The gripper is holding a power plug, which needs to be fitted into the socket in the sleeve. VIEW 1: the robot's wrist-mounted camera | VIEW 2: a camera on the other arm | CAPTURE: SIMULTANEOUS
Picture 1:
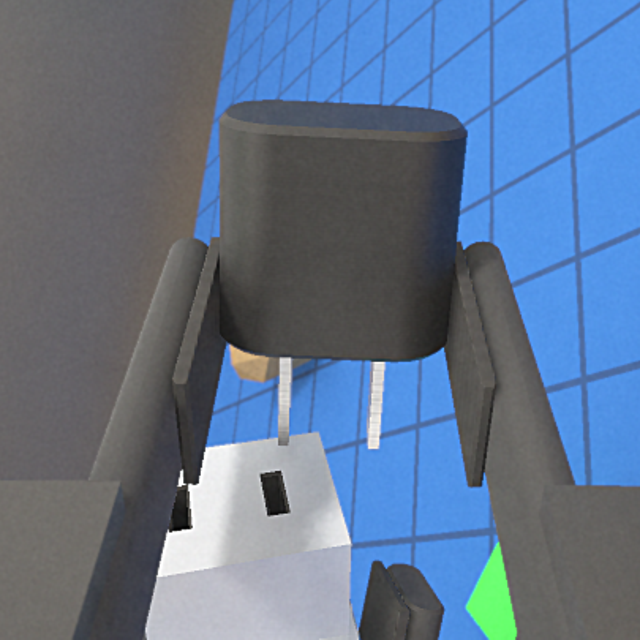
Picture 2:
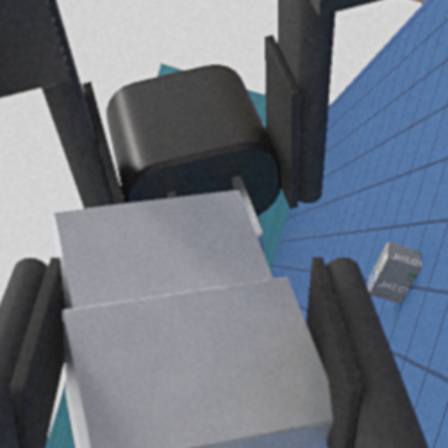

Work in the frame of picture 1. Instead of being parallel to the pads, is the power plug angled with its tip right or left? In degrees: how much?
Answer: 2° left
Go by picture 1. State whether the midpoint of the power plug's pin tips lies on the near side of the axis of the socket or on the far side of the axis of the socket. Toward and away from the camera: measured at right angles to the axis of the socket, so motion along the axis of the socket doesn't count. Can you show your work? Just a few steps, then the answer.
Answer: Picture 1: tip at (328, 437), socket at (227, 500)
Picture 2: tip at (225, 255), socket at (144, 243)
Let g be the gap along the axis, d the offset away from picture 1's camera, and s the offset to the right in picture 1
s ≈ 14.2 mm
In picture 1 it looks 7.0 mm out along the axis: 0.69 g + 0.72 d - 0.06 s = 7.0
In picture 2 it looks -6.0 mm out along the axis: 0.81 g - 0.58 d - 0.06 s = -6.0
Solving: g = 0.9 mm, d = 10.1 mm
=> far side
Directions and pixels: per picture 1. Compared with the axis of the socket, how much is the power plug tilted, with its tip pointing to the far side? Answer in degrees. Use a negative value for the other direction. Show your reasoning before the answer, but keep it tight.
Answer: Tip at (328, 437)
30 mm back along its center line: (338, 240)
If it were straight, that would be at (329, 258)
The difference has a component of 21.3 px to the far side
At about 3.91 px/mm, that's 21.3 / 3.91 = 5.4 mm
Its rear end leans asin(5.4 / 30) = 10° that way, so its tip points to the near side
=> -10
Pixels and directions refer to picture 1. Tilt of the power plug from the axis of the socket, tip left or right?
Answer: left
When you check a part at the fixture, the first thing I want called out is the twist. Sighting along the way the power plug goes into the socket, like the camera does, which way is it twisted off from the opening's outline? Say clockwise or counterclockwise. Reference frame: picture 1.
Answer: clockwise
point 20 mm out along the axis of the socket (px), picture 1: (218, 382)
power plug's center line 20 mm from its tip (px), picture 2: (201, 185)
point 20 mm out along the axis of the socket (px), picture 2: (119, 154)
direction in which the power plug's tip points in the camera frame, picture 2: [0.19, 0.71, -0.68]
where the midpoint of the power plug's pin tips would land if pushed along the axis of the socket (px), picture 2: (226, 259)
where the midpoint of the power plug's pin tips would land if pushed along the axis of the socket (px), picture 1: (328, 442)
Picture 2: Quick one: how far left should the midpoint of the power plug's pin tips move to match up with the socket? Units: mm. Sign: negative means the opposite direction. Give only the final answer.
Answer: 12.4
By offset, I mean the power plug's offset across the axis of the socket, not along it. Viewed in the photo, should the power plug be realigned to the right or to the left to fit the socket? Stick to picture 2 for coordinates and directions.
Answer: Left
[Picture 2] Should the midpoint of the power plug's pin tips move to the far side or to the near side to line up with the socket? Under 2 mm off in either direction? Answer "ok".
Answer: near side
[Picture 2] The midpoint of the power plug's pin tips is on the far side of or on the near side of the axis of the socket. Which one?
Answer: far side
